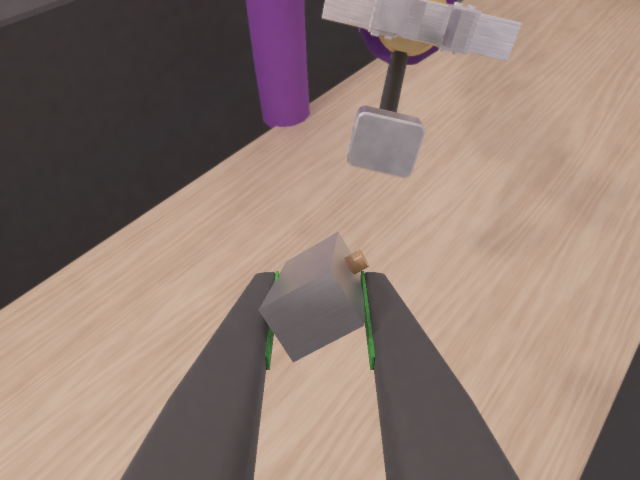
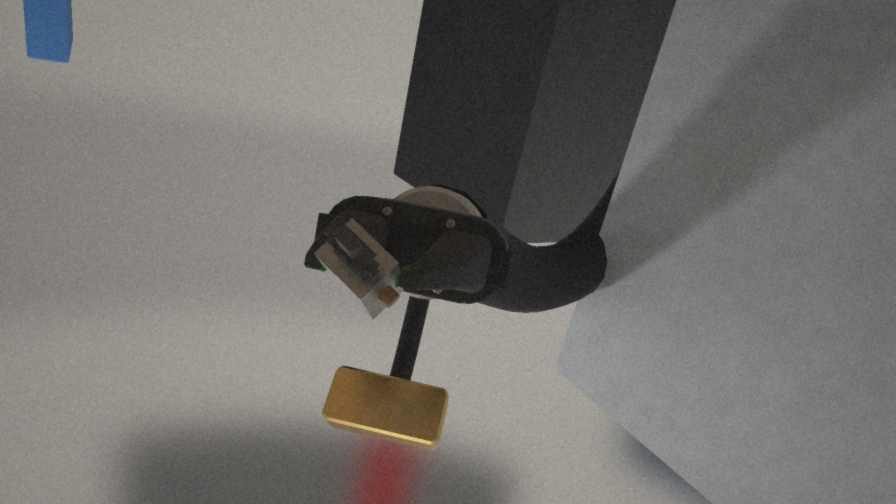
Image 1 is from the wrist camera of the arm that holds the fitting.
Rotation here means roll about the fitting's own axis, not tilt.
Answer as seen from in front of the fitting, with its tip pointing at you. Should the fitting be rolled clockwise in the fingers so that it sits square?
No
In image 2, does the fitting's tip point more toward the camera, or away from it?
Toward
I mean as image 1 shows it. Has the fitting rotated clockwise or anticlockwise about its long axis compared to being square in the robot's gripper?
Anticlockwise
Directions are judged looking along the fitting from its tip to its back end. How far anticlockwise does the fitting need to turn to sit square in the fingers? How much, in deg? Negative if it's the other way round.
+31
